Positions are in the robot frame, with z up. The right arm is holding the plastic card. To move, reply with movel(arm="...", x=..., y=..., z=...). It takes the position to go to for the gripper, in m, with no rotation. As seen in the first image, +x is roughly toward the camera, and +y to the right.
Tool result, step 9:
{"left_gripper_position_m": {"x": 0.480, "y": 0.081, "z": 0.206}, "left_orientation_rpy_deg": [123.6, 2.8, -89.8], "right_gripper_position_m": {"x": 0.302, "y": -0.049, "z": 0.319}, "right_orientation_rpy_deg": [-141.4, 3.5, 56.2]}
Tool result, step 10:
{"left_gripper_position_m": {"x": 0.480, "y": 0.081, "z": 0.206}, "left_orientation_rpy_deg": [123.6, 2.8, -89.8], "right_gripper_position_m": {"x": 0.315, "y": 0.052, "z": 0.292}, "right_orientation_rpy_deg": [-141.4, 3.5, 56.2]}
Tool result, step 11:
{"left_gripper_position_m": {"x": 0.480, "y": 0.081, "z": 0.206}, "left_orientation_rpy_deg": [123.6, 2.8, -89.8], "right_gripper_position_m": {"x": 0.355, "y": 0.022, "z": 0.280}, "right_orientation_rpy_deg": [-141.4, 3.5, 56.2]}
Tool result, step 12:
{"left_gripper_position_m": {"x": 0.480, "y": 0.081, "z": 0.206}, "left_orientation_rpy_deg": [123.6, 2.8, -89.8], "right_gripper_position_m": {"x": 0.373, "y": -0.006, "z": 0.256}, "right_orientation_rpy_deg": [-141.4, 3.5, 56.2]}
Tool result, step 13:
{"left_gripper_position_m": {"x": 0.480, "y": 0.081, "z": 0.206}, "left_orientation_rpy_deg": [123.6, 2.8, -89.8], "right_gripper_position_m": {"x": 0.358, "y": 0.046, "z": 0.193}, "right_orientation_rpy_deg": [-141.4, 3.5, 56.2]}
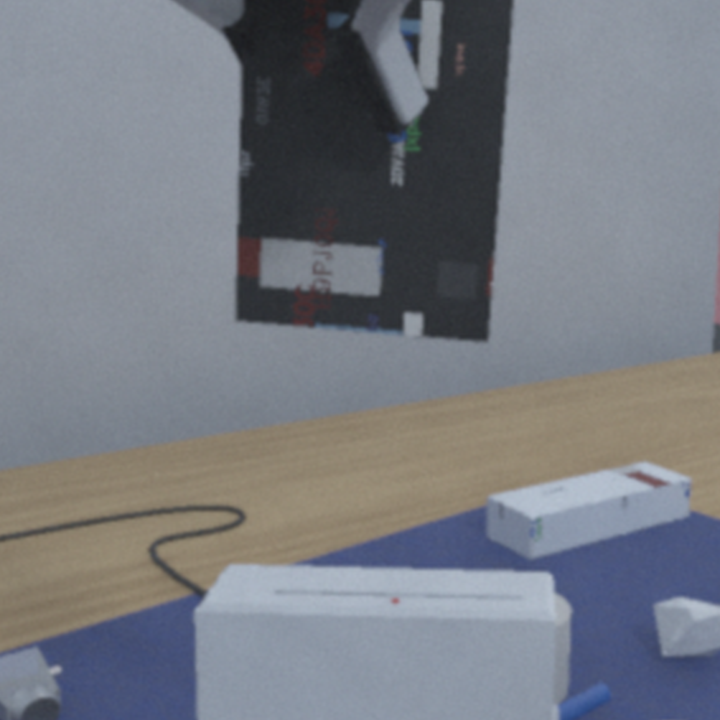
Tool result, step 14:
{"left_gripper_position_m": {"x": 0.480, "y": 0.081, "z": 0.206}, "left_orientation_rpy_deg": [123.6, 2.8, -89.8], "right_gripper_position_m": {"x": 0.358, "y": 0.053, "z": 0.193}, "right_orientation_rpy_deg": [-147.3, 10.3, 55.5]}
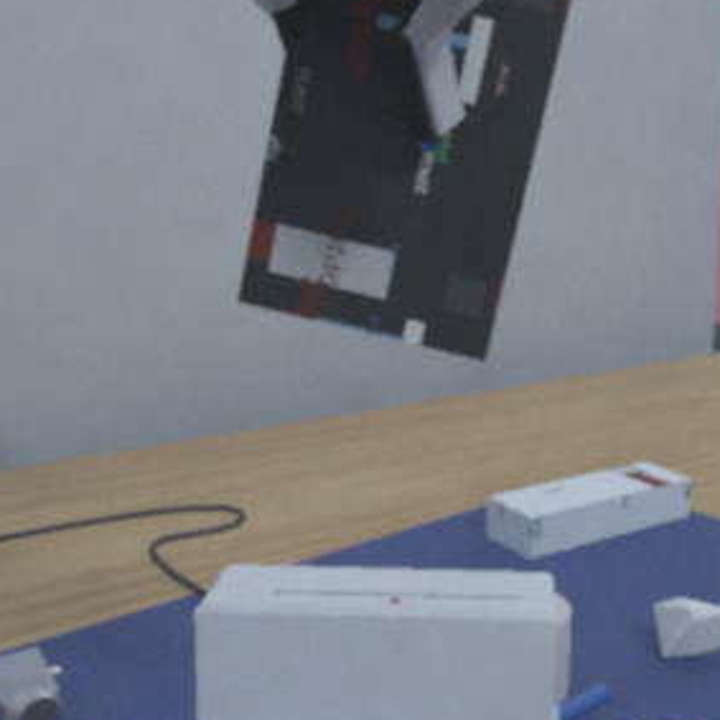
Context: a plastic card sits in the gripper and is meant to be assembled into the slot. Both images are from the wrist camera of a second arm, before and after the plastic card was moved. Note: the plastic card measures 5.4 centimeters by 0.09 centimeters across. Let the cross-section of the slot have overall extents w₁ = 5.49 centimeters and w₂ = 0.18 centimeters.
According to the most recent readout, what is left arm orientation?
[123.6, 2.8, -89.8]
